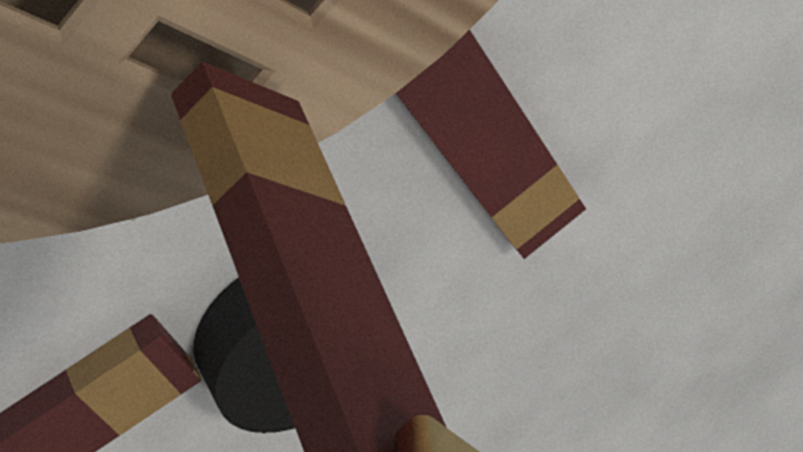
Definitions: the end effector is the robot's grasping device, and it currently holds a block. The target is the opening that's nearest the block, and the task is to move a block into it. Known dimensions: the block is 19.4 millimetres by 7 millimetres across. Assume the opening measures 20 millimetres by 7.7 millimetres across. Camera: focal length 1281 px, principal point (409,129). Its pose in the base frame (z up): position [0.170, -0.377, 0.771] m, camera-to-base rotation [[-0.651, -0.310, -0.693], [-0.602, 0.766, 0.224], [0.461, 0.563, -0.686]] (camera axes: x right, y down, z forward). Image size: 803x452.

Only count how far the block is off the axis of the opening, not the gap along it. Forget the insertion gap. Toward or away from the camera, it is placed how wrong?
Too far away from the camera
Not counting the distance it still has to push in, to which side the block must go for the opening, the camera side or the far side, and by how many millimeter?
To the camera side, 2.9 mm.
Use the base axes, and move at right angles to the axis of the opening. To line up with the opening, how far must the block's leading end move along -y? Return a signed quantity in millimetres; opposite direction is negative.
-1.2
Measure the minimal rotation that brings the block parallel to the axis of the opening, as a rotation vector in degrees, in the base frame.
[4, 4, 0]
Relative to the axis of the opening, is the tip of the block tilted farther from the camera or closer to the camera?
closer
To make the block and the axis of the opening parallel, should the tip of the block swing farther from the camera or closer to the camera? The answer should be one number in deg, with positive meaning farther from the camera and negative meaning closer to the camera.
5
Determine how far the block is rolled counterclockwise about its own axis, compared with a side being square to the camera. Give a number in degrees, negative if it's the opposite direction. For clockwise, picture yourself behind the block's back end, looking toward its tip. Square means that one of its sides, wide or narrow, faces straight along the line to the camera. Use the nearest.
34
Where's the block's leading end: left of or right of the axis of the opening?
right
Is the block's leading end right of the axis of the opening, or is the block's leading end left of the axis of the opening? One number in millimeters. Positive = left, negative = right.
-3.4
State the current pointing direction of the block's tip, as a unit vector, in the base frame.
[0.06, -0.20, -0.98]
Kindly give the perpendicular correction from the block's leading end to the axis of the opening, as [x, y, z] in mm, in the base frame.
[4.3, 1.2, -0.2]
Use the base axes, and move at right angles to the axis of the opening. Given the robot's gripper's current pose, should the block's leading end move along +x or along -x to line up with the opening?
+x
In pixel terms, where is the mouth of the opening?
(198,69)
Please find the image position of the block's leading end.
(235,95)
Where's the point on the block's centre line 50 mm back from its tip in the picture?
(355,385)
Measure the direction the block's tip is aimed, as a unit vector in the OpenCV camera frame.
[-0.37, -0.72, 0.58]
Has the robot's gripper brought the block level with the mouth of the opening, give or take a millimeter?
no
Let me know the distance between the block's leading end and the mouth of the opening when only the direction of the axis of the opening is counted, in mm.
5.2 mm
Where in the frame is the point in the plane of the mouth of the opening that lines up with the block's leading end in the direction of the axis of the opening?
(225,73)
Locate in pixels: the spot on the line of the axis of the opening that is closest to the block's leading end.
(208,91)
